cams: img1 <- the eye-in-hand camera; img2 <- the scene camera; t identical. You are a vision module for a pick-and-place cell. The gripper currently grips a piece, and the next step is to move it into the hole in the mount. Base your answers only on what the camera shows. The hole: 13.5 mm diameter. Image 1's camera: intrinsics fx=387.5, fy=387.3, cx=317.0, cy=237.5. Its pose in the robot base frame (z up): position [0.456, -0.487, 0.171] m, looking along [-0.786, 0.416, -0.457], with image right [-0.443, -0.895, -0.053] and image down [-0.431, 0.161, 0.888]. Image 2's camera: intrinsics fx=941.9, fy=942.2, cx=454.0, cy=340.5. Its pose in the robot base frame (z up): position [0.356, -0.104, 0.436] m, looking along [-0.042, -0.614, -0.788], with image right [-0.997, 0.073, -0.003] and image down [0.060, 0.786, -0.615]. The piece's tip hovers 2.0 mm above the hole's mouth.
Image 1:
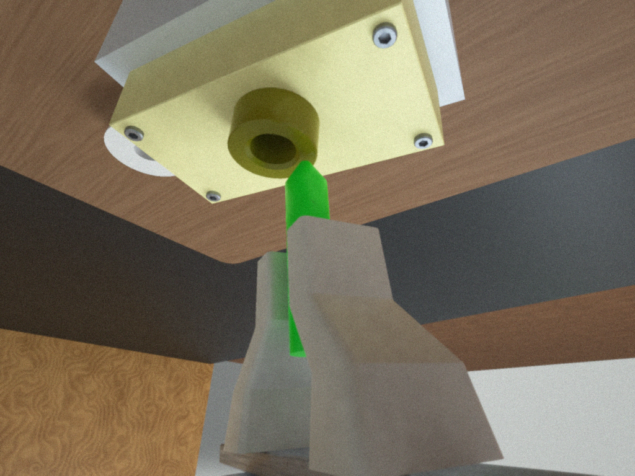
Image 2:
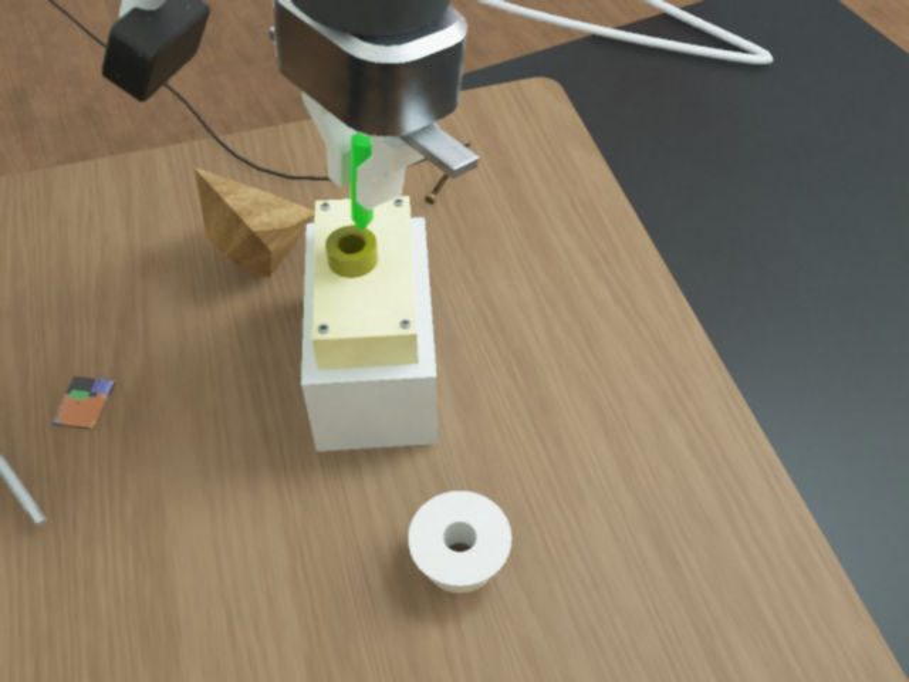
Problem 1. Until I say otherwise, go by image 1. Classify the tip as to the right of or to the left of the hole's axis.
right
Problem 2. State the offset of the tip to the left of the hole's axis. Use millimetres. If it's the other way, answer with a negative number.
-9.6
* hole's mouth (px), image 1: (272,152)
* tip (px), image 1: (304,163)
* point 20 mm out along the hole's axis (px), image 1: (264,212)
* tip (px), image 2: (362,228)
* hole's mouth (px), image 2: (351,242)
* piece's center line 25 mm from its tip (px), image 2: (362,188)
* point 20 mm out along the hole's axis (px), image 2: (347,213)
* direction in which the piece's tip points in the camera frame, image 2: [-0.09, 0.68, 0.73]
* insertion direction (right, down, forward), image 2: [0.00, 0.62, 0.79]
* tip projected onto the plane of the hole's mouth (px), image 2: (362,230)
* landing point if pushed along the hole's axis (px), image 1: (305,157)
